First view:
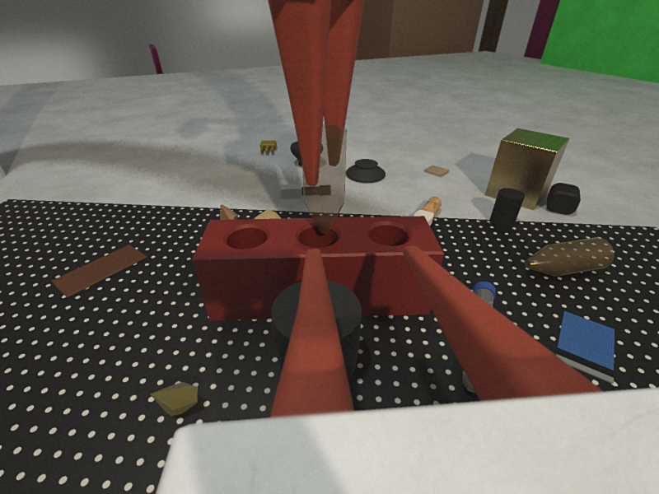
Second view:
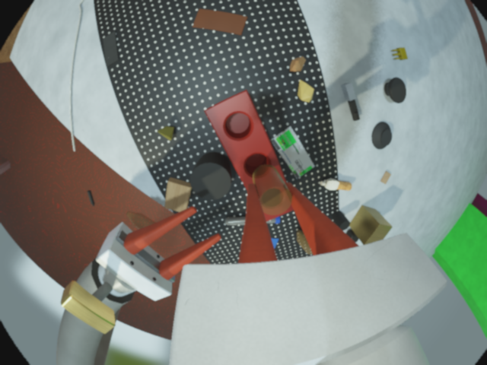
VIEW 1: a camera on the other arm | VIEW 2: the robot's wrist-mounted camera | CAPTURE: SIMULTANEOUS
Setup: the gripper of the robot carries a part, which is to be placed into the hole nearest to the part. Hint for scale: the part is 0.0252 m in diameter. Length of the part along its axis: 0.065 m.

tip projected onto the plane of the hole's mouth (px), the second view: (261, 167)
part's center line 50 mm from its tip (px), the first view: (324, 157)
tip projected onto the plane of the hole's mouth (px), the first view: (324, 231)
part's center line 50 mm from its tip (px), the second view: (271, 191)
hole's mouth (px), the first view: (318, 234)
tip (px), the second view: (261, 167)
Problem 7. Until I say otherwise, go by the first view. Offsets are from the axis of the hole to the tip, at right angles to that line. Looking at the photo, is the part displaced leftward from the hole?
No
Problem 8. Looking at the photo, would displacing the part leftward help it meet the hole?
Yes
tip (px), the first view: (324, 231)
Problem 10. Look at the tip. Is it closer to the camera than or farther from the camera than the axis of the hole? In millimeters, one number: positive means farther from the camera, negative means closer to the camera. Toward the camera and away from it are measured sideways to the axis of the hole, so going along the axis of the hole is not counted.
3.1
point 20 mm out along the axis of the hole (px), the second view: (260, 173)
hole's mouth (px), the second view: (257, 165)
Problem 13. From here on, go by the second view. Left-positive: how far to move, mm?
3.4 mm
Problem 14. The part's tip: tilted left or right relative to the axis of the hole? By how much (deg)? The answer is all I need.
left, 0.5°
